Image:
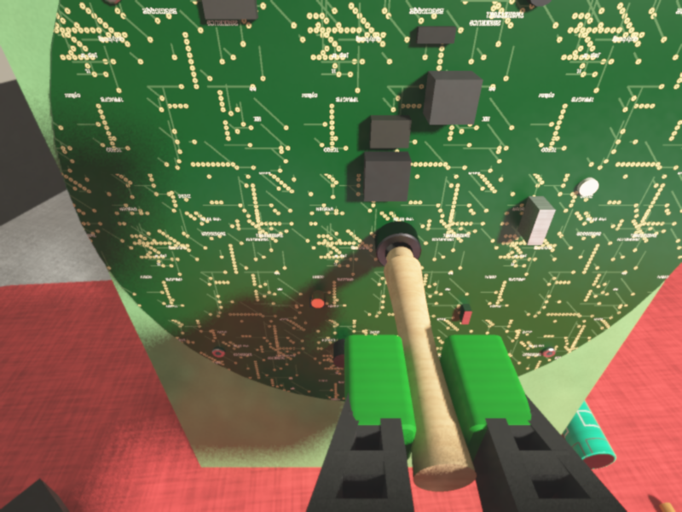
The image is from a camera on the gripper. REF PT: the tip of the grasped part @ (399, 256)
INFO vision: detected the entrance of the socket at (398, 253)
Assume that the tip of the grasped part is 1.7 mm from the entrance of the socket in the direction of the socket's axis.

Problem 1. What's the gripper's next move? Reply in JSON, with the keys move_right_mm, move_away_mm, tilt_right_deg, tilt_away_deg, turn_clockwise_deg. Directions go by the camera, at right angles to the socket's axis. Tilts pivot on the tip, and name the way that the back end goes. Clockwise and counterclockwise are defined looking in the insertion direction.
{"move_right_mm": 0.0, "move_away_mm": 0.0, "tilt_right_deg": 0, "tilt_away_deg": 0, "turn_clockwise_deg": 0}
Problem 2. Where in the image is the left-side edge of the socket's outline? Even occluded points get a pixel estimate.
(385, 255)
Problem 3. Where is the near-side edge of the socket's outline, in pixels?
(396, 242)
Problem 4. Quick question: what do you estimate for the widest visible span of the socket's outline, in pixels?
27 px
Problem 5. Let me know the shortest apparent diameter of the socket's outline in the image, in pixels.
21 px
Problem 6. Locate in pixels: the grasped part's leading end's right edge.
(412, 254)
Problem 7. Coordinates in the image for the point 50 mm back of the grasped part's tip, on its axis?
(437, 445)
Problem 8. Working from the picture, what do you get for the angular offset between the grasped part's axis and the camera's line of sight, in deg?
38.1°
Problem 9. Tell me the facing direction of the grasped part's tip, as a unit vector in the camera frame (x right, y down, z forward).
[0.00, -0.60, 0.80]
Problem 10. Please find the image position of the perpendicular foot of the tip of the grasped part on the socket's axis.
(399, 256)
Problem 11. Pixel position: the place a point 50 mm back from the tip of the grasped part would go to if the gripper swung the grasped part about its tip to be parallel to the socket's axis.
(437, 445)
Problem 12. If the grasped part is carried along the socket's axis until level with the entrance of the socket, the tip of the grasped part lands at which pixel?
(398, 253)
